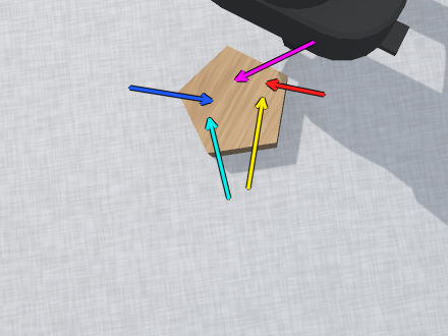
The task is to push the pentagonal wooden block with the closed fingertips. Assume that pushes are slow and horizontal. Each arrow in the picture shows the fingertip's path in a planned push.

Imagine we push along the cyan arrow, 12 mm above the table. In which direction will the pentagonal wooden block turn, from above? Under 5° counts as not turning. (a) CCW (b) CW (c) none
b
